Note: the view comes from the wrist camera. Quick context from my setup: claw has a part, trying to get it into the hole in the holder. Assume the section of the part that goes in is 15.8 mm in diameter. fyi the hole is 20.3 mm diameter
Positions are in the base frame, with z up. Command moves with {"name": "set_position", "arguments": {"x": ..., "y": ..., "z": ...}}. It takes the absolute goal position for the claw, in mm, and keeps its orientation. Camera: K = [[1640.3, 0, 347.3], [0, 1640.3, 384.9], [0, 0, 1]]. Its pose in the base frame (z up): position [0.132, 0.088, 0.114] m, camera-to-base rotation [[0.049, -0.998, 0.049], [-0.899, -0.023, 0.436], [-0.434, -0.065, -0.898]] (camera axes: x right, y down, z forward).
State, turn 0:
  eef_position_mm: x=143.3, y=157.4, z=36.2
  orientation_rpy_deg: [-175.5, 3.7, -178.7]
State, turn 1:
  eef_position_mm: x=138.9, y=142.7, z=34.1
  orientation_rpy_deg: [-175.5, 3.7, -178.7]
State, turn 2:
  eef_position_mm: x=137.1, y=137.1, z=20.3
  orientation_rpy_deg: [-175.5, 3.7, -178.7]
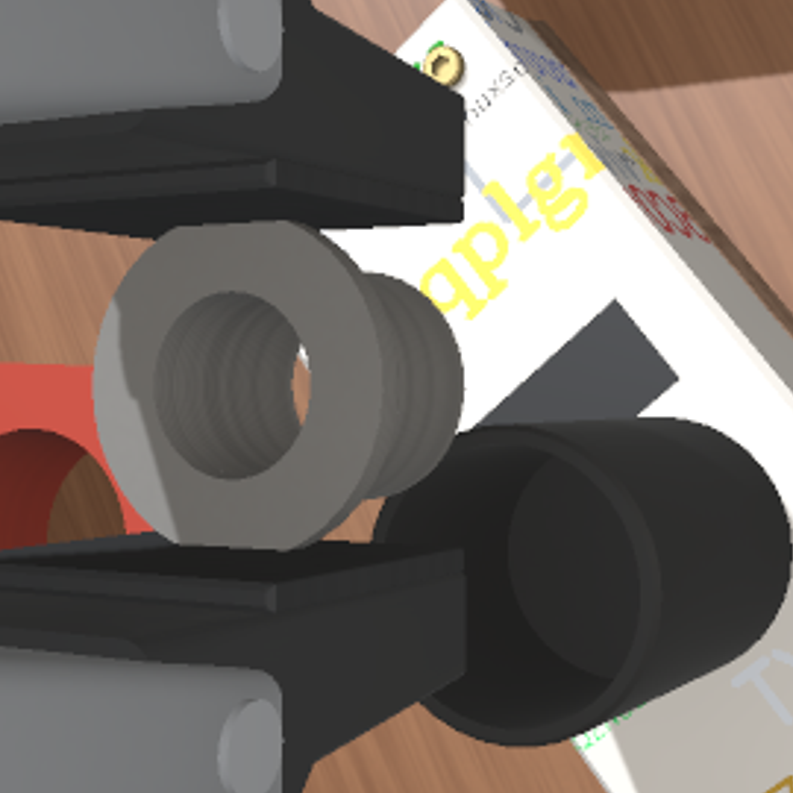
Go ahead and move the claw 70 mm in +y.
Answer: {"name": "set_position", "arguments": {"x": 137.1, "y": 207.1, "z": 20.3}}
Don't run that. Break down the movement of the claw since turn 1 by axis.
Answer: x=-1.8, y=-5.6, z=-13.8
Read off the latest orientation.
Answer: [-175.5, 3.7, -178.7]
